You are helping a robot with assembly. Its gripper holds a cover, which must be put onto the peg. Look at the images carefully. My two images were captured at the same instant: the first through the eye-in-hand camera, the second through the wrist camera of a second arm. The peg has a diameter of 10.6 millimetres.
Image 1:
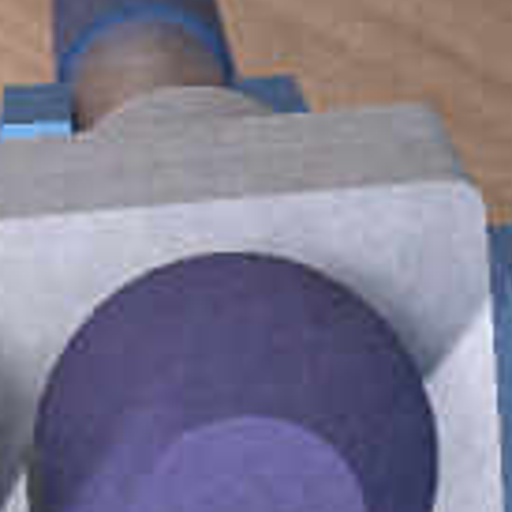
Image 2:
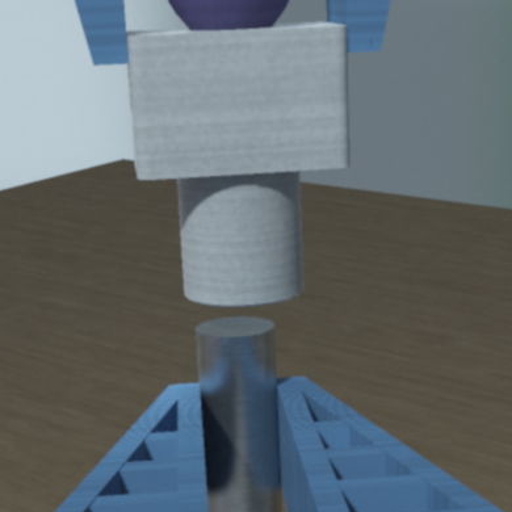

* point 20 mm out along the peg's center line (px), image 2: (227, 177)
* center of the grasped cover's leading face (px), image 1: (191, 220)
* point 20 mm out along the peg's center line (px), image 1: (177, 291)
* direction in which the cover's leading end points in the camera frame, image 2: [0.04, 0.96, 0.29]
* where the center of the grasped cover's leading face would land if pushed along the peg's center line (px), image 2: (245, 325)
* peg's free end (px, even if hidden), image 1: (163, 202)
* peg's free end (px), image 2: (235, 326)
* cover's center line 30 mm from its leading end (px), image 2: (233, 61)
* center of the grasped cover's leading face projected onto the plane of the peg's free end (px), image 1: (188, 201)

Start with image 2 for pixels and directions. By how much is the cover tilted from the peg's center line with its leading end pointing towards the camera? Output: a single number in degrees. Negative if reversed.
0
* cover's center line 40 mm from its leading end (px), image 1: (230, 434)
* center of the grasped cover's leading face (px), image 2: (244, 292)
